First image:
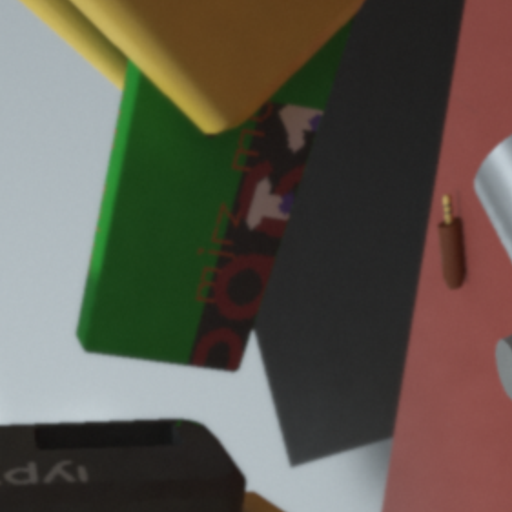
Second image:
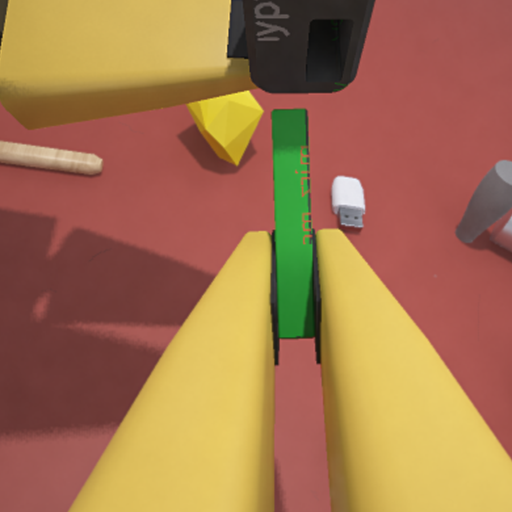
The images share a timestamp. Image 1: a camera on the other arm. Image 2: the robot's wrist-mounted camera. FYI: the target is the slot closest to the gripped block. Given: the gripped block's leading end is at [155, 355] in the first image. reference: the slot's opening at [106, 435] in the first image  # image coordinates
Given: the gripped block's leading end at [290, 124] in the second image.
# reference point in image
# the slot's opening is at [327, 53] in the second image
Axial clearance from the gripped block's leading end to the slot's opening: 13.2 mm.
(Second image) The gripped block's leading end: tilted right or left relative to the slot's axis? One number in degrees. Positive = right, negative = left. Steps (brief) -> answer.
Leading end at [290, 124]
30 mm back along its center line: [294, 268]
If it were straight, that would be at [294, 265]
The difference has a component of 1.4 px left
At about 4.93 px/mm, that's 1.4 / 4.93 = 0.3 mm
Its tail end leans asin(0.3 / 30) = 1° that way, so its leading end points right
Answer: 1
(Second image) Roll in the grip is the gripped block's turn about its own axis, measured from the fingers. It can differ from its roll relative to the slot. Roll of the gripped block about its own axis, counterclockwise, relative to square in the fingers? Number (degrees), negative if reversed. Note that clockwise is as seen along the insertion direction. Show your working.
Across its leading end, its midline runs from [275, 124] to [304, 123]
Square in the fingers, that would run from [275, 124] to [304, 123]
So it's rolled about 0°
Answer: 0
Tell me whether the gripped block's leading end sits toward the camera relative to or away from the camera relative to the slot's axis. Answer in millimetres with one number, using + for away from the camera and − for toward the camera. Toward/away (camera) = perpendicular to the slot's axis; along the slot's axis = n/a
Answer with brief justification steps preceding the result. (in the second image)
The second image: leading end at [290, 124], slot at [327, 53]
The first image: leading end at [155, 355], slot at [106, 435]
Let g be the gap along the axis, d the offset away from the second image's camera, and s the offset to the right in the second image
s ≈ -8.3 mm
In the second image it looks 12.6 mm out along the axis: 0.82 g + 0.57 d + 0.03 s = 12.6
In the first image it looks 5.2 mm across the axis (right is positive): 0.97 d - 0.23 s = 5.2
Solving: g = 13.3 mm, d = 3.4 mm
Answer: 3.4
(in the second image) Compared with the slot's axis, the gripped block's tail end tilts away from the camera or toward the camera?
away
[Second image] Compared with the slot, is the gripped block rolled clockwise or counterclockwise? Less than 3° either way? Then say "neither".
neither
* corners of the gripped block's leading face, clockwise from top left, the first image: [77, 338], [218, 357], [235, 372], [85, 352]
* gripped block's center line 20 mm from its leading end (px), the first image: [204, 163]
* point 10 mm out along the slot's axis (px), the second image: [329, 98]
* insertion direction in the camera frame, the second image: [-0.03, -0.98, 0.17]
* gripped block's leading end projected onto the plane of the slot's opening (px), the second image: [288, 66]
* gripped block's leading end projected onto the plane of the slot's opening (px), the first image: [146, 458]
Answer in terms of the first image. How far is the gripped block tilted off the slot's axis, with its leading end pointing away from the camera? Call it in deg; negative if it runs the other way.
-2
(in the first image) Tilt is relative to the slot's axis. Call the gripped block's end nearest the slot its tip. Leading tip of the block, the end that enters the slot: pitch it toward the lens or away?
Away
